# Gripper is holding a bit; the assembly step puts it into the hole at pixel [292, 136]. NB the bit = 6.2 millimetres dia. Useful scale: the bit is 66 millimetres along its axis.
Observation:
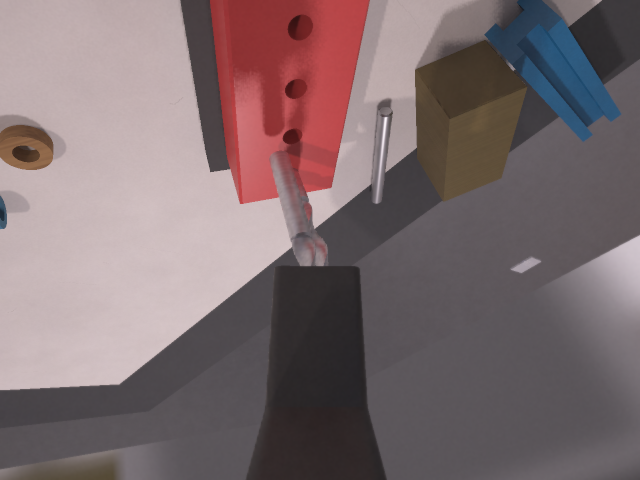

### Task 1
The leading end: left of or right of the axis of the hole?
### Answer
Left
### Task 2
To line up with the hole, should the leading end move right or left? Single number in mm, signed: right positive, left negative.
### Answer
6.1
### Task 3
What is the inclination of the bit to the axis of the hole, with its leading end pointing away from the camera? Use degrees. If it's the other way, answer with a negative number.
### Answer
-2
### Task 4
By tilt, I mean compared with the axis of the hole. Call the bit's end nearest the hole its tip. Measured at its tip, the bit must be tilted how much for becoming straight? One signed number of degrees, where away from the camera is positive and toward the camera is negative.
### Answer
+2°
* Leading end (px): (278, 156)
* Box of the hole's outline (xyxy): [282, 128, 302, 144]
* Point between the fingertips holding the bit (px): (317, 286)
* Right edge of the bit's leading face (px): (286, 153)
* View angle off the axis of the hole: 46°
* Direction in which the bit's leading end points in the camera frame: [-0.26, -0.85, 0.46]
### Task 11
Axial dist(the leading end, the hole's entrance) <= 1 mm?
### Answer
No
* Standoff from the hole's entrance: 6.4 mm
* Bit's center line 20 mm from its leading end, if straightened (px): (297, 207)
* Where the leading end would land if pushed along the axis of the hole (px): (273, 141)
